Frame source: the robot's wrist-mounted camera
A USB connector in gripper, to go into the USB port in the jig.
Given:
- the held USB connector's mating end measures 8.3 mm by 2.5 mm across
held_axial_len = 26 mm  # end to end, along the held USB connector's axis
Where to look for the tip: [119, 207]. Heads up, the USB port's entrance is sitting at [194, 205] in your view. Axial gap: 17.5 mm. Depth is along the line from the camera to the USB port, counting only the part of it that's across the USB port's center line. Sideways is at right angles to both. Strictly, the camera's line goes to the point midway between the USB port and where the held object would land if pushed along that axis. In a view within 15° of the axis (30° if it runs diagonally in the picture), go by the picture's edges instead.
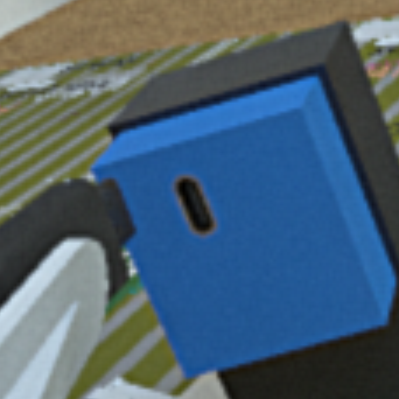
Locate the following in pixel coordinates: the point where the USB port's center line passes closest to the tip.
[150, 276]
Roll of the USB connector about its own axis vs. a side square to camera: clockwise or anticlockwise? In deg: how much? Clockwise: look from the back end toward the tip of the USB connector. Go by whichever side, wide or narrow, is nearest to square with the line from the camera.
clockwise, 25°
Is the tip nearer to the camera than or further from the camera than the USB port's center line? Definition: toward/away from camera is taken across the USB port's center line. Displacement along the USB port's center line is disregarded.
nearer
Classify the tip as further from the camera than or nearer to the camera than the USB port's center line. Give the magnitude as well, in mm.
nearer, 6.1 mm
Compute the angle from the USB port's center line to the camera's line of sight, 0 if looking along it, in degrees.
34°
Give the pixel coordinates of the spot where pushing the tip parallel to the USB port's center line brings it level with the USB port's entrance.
[167, 143]
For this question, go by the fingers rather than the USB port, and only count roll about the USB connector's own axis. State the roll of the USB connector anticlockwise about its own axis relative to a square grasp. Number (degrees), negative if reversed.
17
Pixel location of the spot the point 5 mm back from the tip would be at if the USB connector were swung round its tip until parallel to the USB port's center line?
[102, 228]
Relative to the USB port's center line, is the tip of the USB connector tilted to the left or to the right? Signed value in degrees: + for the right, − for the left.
7
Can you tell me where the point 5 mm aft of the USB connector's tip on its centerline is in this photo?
[98, 226]
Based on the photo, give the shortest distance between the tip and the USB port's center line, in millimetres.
10.0 mm
